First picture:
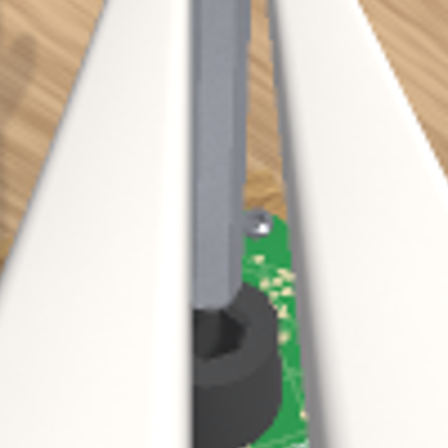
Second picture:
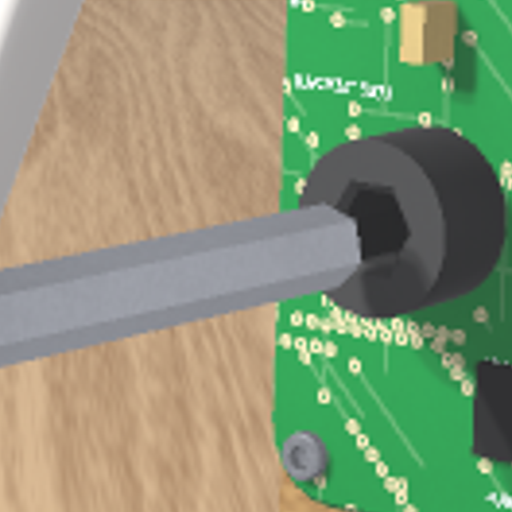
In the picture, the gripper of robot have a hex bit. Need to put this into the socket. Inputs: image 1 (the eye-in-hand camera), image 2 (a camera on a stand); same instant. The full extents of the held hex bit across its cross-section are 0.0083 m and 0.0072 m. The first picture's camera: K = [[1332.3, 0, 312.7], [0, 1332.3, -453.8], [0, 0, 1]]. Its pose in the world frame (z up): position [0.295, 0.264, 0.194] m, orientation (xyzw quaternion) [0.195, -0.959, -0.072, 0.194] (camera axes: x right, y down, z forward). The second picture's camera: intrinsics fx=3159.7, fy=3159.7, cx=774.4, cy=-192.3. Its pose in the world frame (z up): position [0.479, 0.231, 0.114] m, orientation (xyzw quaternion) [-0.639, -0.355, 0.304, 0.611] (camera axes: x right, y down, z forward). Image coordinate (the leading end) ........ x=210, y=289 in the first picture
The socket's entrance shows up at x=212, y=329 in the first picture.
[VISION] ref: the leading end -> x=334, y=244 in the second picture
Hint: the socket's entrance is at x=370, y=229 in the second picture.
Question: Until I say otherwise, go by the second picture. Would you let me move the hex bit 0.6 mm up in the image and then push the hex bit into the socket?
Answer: No. Swing the hex bit's rear end 4° towards the camera, pivoting on its leading end. Turn it 15° counterclockwise, as seen from its rear end. Then make that move, and push it straight in.
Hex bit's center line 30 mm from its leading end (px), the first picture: x=215, y=90
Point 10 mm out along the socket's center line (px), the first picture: x=208, y=266
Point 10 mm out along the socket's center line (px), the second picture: x=309, y=245
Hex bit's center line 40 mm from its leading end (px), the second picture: x=35, y=310
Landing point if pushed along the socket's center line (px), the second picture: x=367, y=235
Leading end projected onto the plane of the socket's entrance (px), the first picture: x=212, y=324
